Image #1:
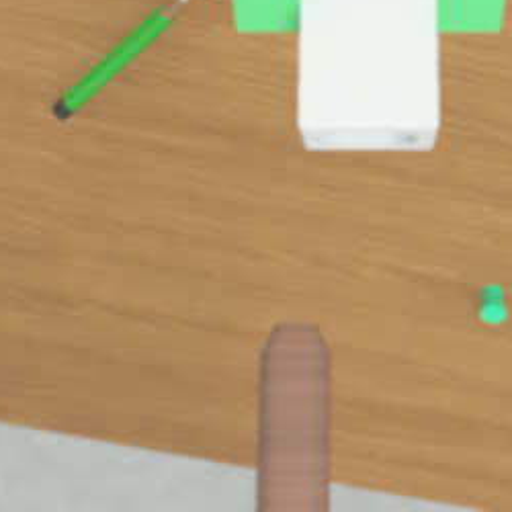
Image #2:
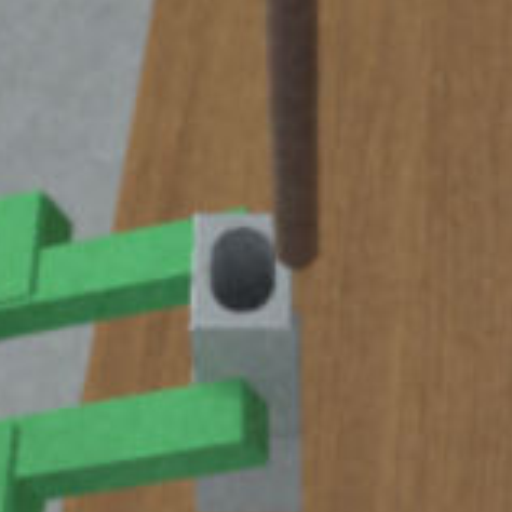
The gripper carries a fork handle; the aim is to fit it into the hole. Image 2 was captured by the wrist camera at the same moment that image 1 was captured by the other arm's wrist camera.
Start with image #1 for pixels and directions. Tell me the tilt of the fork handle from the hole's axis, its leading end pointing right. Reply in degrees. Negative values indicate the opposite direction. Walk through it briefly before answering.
Leading end at [296, 324]
10 mm back along its center line: [294, 400]
If it were straight, that would be at [294, 400]
The difference has a component of 0.2 px right
At about 7.29 px/mm, that's 0.2 / 7.29 = 0.0 mm
Its tail end leans asin(0.0 / 10) = 0° that way
Final answer: 0
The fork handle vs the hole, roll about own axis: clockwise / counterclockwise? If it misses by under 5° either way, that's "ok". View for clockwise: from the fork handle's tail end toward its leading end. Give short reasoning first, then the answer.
Across its leading end, its midline runs from [275, 324] to [316, 324]
Matched to the hole, that would run from [275, 324] to [316, 324]
So it's rolled about 0°
Final answer: ok
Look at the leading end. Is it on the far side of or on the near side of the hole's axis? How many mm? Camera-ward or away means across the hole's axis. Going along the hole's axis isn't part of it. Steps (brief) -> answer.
Image #1: leading end at [296, 324], hole at [368, 139]
Image #2: leading end at [297, 250], hole at [242, 269]
Let g be the gap along the axis, d the offset away from image #1's camera, and s the offset to the right in image #1
s ≈ -9.9 mm
In image #1 it looks 25.9 mm out along the axis: 0.98 g + 0.2 d + 0.01 s = 25.9
In image #2 it looks 7.3 mm across the axis (right is positive): 1.0 d + 0.09 s = 7.3
Solving: g = 24.9 mm, d = 8.2 mm
Final answer: Far side, 8.2 mm
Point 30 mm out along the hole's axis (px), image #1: [368, 363]
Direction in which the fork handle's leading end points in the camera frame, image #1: [0.00, -0.94, 0.33]
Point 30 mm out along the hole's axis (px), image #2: [238, 162]
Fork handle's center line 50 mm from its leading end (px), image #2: [292, 29]
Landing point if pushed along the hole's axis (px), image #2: [296, 334]
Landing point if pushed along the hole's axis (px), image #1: [299, 150]
